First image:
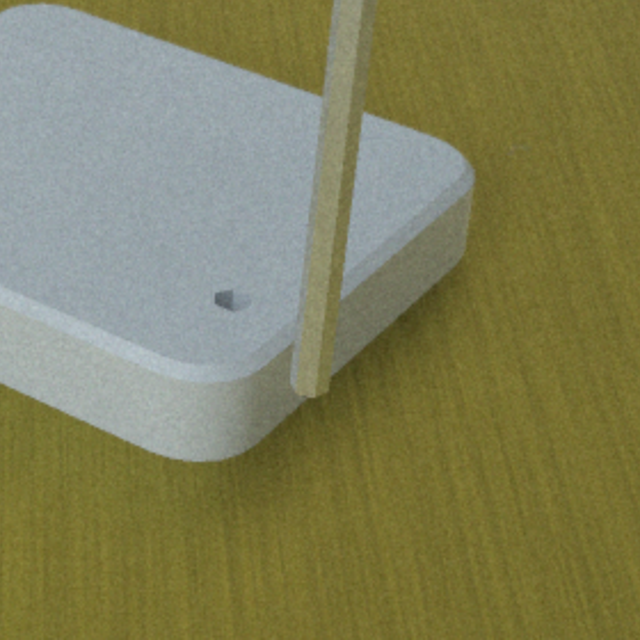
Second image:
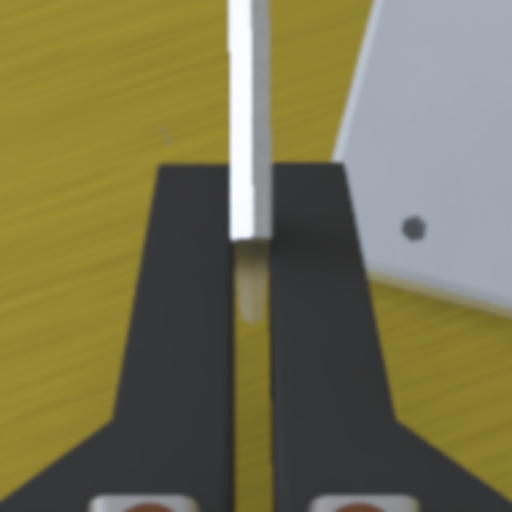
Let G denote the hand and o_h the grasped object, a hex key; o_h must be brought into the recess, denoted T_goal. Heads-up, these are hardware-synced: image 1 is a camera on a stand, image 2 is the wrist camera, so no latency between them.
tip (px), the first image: (308, 388)
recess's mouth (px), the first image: (233, 300)
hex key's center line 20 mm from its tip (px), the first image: (333, 184)
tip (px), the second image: (252, 311)
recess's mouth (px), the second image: (414, 228)
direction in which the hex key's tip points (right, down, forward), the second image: [0.03, 0.23, 0.97]
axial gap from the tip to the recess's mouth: 8.0 mm
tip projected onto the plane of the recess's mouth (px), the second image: (252, 316)
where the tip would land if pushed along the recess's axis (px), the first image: (299, 465)
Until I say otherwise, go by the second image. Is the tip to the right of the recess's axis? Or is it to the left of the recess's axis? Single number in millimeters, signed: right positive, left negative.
-22.7
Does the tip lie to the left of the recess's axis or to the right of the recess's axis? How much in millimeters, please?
left, 22.7 mm
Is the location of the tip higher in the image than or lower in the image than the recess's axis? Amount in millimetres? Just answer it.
lower, 12.2 mm
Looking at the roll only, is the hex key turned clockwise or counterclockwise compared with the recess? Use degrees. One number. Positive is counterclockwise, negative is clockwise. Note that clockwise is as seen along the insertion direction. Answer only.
16
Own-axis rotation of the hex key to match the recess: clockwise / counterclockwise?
clockwise
